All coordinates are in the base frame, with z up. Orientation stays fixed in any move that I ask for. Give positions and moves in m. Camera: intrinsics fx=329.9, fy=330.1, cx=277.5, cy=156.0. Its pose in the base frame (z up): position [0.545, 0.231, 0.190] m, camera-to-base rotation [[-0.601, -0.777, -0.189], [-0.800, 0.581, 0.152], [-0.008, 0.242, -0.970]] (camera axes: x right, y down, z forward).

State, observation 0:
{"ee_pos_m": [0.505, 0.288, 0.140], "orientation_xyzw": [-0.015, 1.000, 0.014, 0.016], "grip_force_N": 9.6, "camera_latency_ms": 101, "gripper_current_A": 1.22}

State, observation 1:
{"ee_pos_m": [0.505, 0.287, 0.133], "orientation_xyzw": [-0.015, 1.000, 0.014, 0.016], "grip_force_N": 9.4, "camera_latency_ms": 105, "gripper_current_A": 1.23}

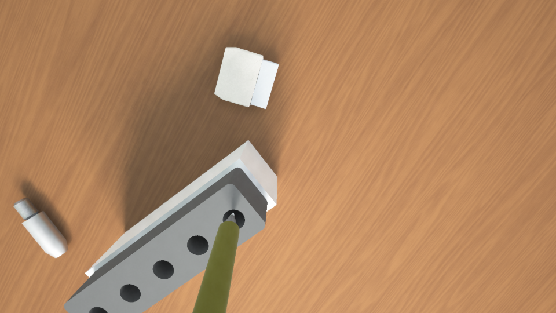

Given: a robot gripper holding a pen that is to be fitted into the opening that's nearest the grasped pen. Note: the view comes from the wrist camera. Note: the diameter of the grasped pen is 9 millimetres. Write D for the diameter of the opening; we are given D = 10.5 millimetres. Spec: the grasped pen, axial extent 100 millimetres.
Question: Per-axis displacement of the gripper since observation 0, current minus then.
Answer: [0.000, -0.001, -0.007]

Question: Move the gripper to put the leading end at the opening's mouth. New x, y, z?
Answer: [0.502, 0.289, 0.133]
